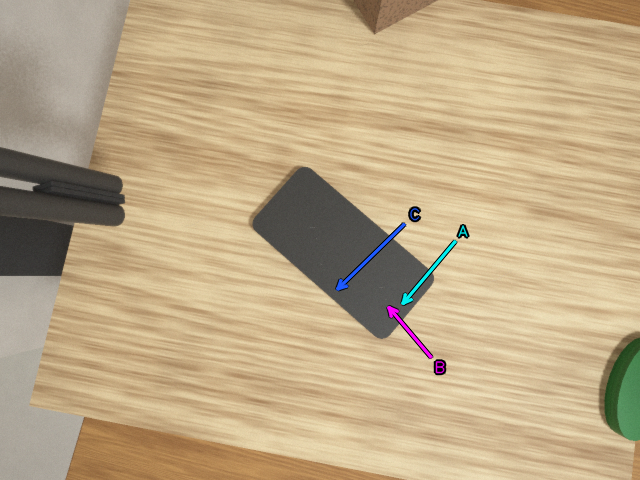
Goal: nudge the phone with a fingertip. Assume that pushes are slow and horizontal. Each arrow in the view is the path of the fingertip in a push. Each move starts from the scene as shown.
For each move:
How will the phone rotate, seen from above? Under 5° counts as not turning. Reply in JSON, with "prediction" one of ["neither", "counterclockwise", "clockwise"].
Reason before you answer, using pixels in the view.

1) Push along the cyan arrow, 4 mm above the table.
Center of mass: (342, 251)
Path: (454, 241) to (403, 303)
Looking along the push, its line passes 69 mm left of the center of mass.
Pushing on the left turns it clockwise.
Answer: {"prediction": "clockwise"}

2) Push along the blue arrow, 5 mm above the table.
Center of mass: (342, 251)
Path: (403, 224) to (338, 288)
Looking along the push, its line passes 21 mm left of the center of mass.
Pushing on the left turns it clockwise.
Answer: {"prediction": "clockwise"}
